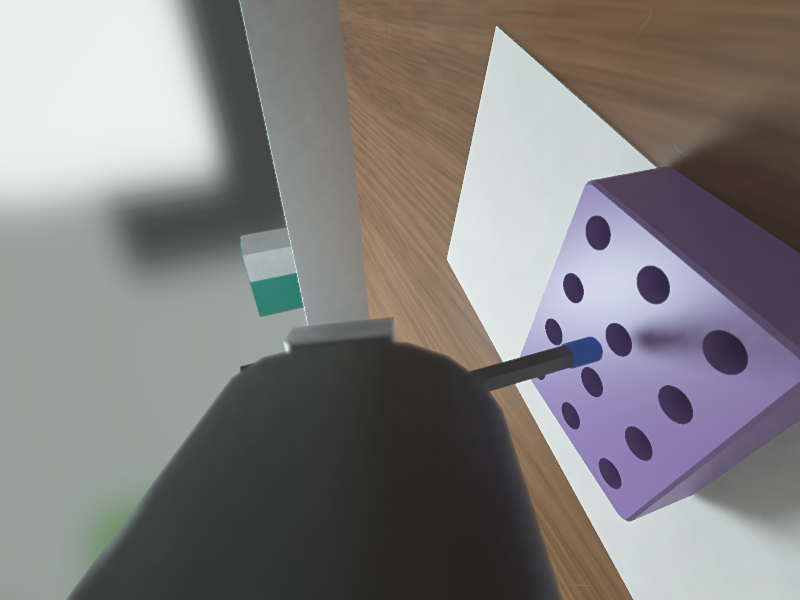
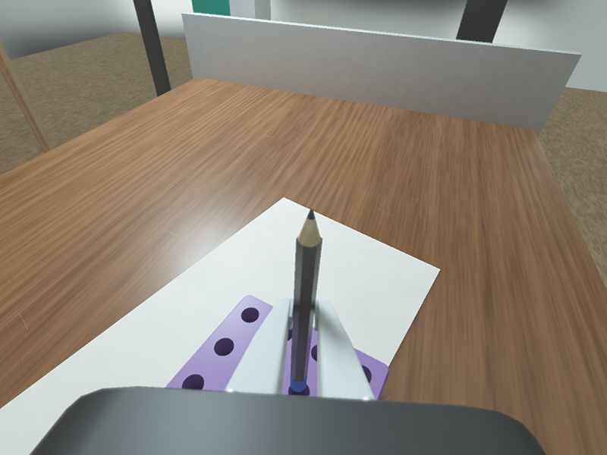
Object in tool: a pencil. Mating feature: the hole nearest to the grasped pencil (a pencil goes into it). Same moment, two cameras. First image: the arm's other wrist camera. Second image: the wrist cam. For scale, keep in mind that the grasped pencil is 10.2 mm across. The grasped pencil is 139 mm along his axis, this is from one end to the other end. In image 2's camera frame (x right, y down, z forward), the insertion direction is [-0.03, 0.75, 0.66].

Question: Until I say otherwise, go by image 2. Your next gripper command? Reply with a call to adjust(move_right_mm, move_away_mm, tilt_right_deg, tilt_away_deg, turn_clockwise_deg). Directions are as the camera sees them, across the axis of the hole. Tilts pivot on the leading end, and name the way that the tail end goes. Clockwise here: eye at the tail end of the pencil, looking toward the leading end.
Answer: adjust(0.8, -0.1, -1, 0, 0)
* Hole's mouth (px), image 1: (618,339)
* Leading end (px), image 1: (595,348)
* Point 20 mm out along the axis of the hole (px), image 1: (576,352)
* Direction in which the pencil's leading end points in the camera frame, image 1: [0.95, -0.21, 0.25]
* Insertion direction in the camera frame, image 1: [0.94, -0.22, 0.24]
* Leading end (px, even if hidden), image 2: (298,384)
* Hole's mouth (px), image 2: (299,391)
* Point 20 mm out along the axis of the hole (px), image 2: (299,377)
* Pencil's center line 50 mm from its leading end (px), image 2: (301,342)
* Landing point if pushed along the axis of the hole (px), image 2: (297,391)
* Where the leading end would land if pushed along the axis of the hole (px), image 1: (617,341)
